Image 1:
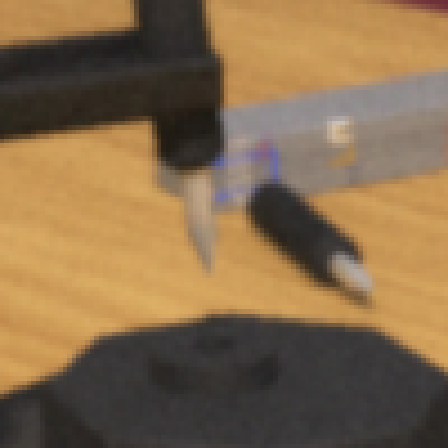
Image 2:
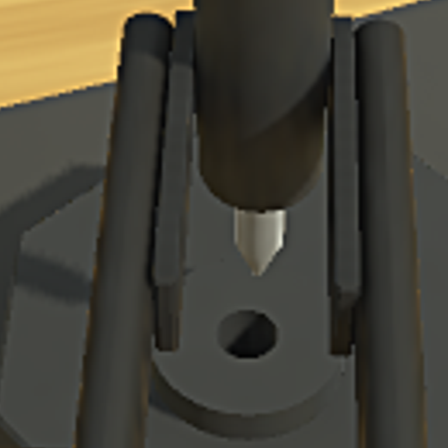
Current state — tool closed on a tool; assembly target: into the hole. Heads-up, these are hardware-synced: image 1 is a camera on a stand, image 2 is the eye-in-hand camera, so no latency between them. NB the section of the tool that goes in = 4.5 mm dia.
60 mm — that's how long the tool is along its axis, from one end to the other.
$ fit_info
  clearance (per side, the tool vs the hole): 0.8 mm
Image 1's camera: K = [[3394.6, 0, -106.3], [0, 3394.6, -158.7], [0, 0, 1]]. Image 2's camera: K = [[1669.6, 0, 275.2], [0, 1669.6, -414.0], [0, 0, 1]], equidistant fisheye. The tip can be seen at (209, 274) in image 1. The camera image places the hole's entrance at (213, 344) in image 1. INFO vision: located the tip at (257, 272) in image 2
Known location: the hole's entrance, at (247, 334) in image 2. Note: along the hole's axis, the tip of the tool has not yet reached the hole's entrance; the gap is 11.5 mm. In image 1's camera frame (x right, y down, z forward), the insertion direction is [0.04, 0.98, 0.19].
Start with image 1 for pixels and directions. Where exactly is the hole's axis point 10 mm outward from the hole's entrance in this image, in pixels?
(211, 281)
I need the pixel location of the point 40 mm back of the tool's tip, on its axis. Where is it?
(171, 21)
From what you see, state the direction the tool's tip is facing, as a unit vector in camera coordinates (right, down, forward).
[0.16, 0.96, 0.23]
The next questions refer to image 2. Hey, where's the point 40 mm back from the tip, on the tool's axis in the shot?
(263, 14)
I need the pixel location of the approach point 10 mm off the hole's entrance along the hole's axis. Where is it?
(248, 275)
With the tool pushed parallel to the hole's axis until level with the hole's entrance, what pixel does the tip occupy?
(255, 340)
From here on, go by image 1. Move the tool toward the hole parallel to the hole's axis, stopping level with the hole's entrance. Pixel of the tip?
(211, 347)
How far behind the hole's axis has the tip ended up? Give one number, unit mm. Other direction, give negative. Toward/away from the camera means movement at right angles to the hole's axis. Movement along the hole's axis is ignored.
-1.1
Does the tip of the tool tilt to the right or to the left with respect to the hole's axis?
Right
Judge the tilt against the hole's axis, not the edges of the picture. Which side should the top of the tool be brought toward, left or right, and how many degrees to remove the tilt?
Right, 6.7°
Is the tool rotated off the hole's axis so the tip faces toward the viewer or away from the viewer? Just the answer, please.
Away
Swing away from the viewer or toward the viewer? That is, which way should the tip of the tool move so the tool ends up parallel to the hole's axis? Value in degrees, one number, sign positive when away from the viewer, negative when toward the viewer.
-2.9
